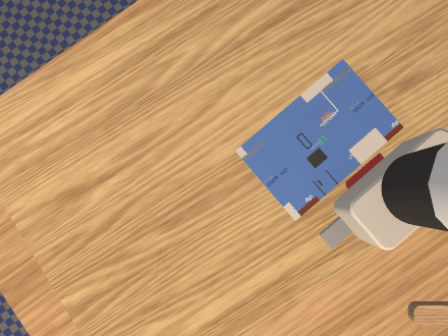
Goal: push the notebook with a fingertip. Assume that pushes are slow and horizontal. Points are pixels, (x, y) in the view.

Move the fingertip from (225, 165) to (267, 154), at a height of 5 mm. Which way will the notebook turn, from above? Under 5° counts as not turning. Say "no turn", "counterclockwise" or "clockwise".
no turn
